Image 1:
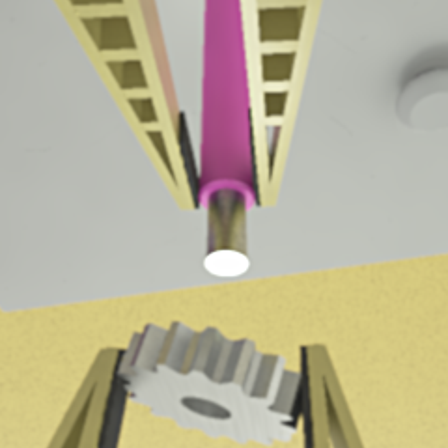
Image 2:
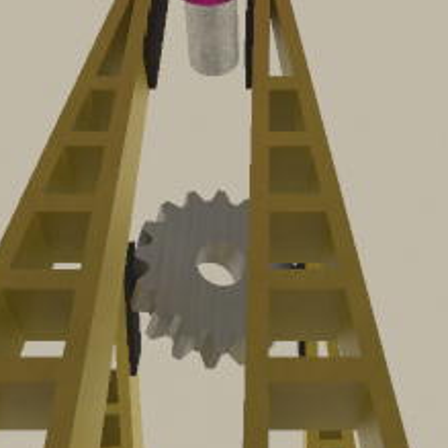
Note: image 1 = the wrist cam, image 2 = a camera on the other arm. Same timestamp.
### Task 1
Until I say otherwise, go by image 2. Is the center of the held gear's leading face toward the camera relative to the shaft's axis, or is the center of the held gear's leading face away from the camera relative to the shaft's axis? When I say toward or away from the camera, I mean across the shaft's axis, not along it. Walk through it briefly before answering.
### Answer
Image 2: leading end at (221, 262), shaft at (214, 58)
Image 1: leading end at (219, 368), shaft at (226, 263)
Let g be the gap along the axis, d the offset away from image 2's camera, and s the offset to the right in image 2
s ≈ -1.1 mm
In image 2 it looks 36.3 mm out along the axis: 0.73 g - 0.68 d = 36.3
In image 1 it looks 17.5 mm out along the axis: 0.84 g + 0.54 d = 17.5
Solving: g = 32.6 mm, d = -18.4 mm
Final answer: toward

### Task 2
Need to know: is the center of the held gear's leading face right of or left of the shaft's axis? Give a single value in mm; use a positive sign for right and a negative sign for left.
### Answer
-1.1

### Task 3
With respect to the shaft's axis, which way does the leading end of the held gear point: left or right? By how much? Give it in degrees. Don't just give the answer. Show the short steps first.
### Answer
Leading end at (221, 262)
10 mm back along its center line: (208, 291)
If it were straight, that would be at (223, 293)
The difference has a component of 14.8 px left
At about 5.36 px/mm, that's 14.8 / 5.36 = 2.8 mm
Its tail end leans asin(2.8 / 10) = 16° that way, so its leading end points right
Final answer: right, 16°

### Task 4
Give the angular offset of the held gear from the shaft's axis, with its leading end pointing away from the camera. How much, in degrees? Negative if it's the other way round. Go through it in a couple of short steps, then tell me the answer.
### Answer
Leading end at (221, 262)
10 mm back along its center line: (208, 291)
If it were straight, that would be at (223, 293)
The difference has a component of 1.7 px away from the camera
At about 4.87 px/mm, that's 1.7 / 4.87 = 0.3 mm
Its tail end leans asin(0.3 / 10) = 2° that way, so its leading end points toward the camera
Final answer: -2
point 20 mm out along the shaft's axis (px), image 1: (225, 348)
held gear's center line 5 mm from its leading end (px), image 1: (210, 394)
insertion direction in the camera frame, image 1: [-0.01, -0.93, 0.38]
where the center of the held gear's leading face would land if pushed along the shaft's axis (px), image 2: (212, 140)
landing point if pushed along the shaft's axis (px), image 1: (221, 209)
